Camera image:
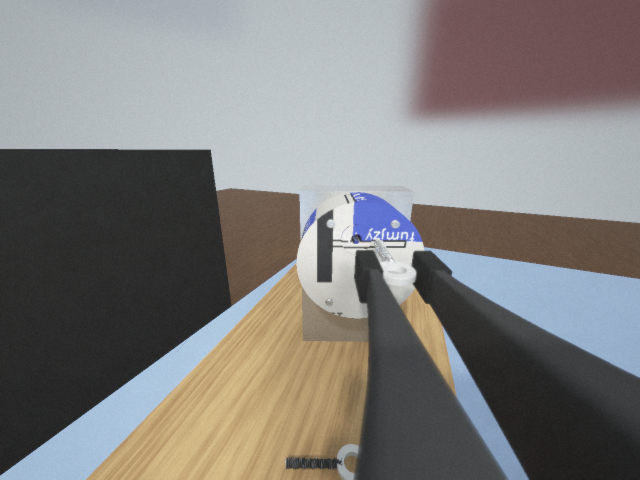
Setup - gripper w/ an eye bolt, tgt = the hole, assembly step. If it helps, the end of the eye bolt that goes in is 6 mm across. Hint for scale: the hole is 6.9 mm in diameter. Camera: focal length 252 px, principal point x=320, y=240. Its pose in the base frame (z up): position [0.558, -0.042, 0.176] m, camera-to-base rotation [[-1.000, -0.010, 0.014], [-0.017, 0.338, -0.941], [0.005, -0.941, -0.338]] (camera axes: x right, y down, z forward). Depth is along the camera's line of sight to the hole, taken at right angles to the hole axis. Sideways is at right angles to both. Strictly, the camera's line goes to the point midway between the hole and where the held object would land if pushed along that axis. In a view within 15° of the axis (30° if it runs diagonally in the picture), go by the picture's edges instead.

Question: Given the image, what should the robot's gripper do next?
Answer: Shift the eye bolt 11.6 mm left and 6.1 mm to the near side. Then guide it straight in.
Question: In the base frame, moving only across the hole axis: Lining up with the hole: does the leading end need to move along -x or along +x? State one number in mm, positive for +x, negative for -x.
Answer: 13.1
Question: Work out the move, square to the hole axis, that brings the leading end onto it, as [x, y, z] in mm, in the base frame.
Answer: [13.1, 0.0, 0.2]
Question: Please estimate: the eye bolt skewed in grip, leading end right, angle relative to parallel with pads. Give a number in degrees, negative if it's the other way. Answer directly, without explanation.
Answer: 0
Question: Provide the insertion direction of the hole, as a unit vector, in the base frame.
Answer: [0.00, -1.00, 0.00]
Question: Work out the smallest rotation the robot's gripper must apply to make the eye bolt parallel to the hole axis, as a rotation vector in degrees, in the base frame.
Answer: [0, 0, 0]
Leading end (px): x=378, y=243
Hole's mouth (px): x=356, y=239
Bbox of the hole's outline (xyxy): [351, 234, 361, 244]
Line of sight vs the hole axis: 21°
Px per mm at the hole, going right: 1.5
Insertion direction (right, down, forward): [0.02, -0.34, 0.94]
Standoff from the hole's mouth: 7.1 mm
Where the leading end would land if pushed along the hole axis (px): x=376, y=240
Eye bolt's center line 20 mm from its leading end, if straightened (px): x=385, y=256
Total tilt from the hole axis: 0°
